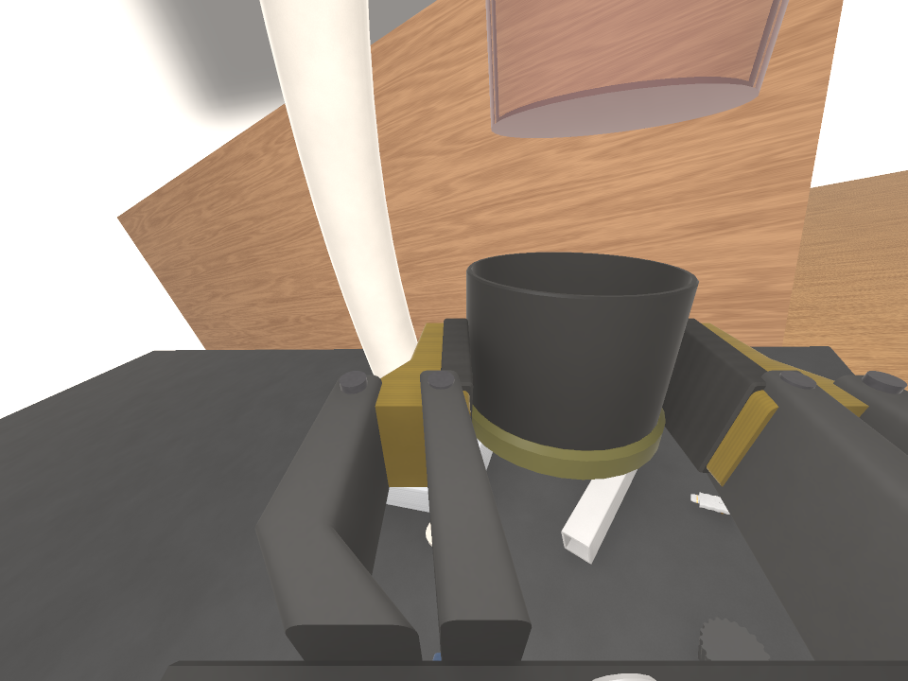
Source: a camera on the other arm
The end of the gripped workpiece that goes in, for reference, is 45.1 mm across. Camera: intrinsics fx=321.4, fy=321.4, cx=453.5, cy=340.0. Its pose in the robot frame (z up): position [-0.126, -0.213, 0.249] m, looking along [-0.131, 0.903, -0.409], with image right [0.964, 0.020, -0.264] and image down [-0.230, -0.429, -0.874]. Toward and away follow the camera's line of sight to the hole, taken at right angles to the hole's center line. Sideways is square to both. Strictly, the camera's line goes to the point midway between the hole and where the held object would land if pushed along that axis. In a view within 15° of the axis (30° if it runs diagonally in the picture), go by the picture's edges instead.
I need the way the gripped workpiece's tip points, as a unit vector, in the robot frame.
[-0.21, -0.01, -0.98]
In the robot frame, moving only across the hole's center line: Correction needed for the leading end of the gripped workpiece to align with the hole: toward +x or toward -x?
-x
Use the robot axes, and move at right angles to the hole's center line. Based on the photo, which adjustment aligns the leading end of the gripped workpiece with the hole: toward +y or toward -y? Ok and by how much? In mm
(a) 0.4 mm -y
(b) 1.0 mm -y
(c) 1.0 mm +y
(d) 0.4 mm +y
c
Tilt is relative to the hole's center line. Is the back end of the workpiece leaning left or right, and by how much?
Left, 2°
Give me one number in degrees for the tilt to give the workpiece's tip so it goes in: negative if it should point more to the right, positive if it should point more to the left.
+2°
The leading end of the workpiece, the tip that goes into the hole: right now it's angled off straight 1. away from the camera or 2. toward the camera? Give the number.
1
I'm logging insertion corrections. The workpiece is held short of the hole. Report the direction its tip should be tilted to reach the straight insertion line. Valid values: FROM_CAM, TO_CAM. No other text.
TO_CAM
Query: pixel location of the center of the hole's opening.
(571, 267)
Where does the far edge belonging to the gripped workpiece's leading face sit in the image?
(602, 134)
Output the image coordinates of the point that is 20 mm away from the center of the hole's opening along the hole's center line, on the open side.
(583, 172)
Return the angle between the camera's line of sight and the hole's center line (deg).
79
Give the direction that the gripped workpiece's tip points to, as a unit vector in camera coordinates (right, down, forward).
[0.06, 0.91, 0.42]
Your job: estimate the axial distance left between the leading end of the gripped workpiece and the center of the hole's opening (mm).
29.2
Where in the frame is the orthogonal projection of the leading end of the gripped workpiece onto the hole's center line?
(590, 120)
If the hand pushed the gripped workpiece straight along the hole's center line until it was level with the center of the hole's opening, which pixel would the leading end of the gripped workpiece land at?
(584, 268)
